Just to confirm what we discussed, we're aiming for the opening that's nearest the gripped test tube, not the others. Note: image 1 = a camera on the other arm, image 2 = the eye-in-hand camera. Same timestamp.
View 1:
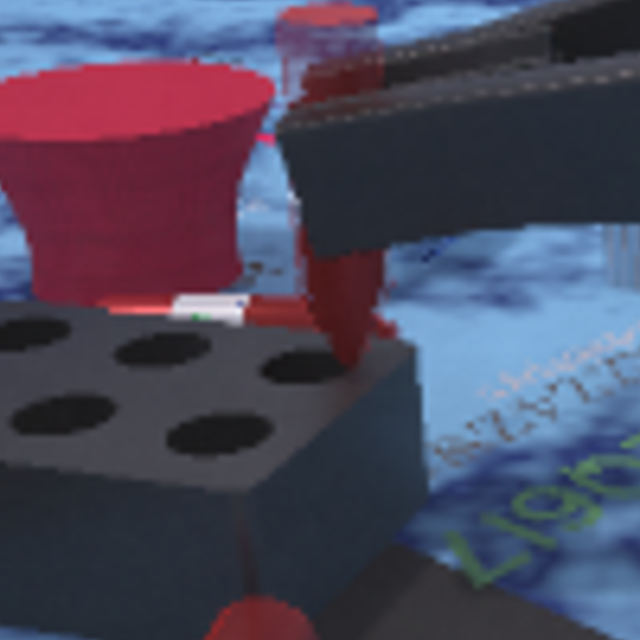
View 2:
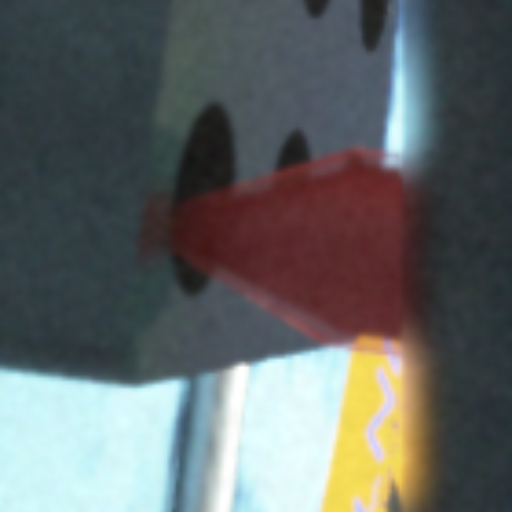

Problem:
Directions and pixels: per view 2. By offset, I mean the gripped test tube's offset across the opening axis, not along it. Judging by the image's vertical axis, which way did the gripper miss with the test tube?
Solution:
Down

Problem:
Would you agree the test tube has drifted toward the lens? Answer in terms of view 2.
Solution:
Yes

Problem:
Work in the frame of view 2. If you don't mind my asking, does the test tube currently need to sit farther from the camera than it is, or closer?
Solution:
farther

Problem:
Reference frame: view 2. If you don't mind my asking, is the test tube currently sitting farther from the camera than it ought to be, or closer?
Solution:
closer
